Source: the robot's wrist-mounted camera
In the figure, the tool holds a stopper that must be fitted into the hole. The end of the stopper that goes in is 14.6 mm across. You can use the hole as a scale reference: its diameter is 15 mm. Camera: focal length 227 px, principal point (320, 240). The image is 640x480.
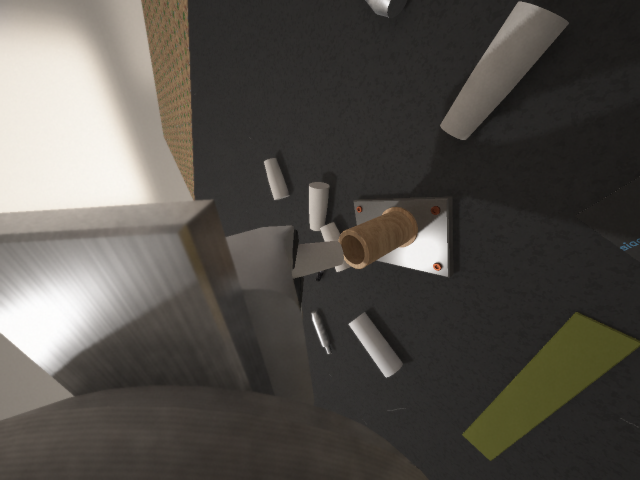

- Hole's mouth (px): (352, 249)
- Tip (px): (338, 252)
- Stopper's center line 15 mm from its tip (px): (308, 258)
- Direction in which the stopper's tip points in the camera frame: [0.94, -0.16, 0.31]
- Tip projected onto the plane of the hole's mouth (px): (345, 249)
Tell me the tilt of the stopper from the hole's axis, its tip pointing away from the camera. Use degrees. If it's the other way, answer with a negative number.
-14.4
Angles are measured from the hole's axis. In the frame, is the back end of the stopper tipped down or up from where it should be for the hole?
up
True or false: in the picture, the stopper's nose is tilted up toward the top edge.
False
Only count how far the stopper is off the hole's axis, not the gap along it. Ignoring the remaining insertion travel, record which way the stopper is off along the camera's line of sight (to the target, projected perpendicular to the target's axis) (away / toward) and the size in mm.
Away, 4.3 mm
